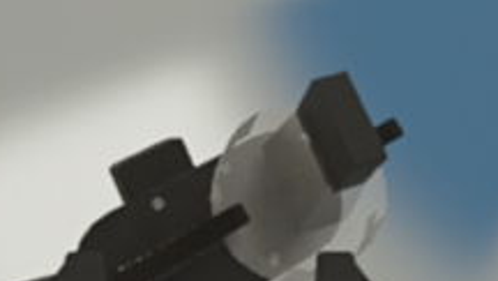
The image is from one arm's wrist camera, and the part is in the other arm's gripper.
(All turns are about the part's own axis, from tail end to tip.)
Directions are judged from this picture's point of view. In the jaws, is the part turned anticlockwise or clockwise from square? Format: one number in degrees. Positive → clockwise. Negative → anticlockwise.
11
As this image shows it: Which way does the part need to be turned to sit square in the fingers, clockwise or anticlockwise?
anticlockwise
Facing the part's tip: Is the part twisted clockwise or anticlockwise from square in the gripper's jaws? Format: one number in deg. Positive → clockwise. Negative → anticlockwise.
11
